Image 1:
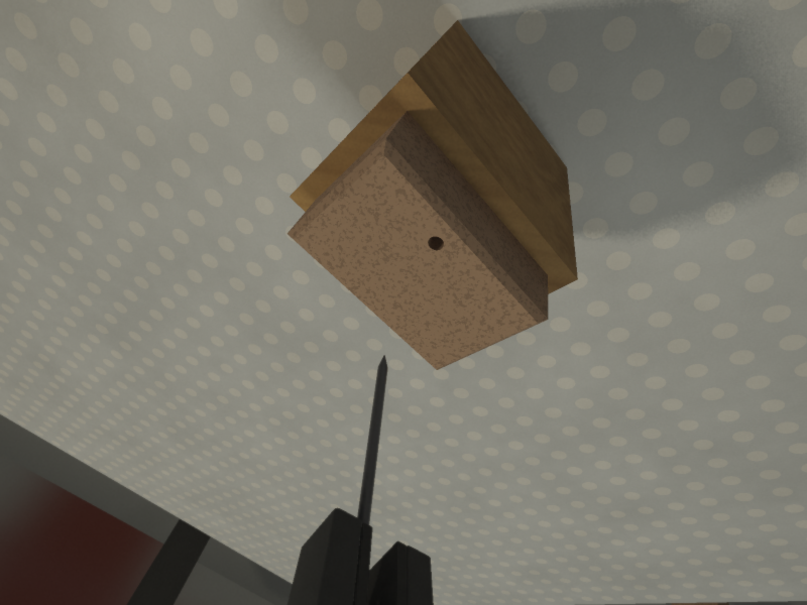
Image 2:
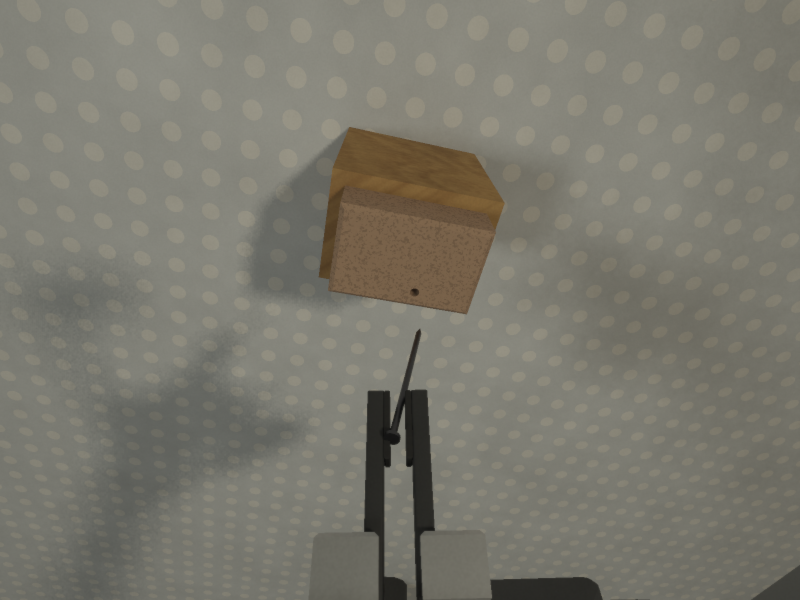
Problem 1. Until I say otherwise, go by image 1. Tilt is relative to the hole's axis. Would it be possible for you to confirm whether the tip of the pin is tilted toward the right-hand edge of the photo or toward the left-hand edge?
It is tilted toward the left-hand edge.
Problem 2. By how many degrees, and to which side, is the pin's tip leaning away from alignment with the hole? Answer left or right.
11 degrees, left
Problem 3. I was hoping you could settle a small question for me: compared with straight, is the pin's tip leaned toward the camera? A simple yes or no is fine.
Yes
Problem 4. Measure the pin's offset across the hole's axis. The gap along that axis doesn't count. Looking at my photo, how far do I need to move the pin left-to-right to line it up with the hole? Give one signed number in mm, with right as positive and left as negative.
+2.3 mm
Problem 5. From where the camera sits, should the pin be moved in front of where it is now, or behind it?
in front
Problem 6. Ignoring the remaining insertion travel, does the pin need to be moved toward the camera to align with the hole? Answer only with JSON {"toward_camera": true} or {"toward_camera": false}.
{"toward_camera": true}
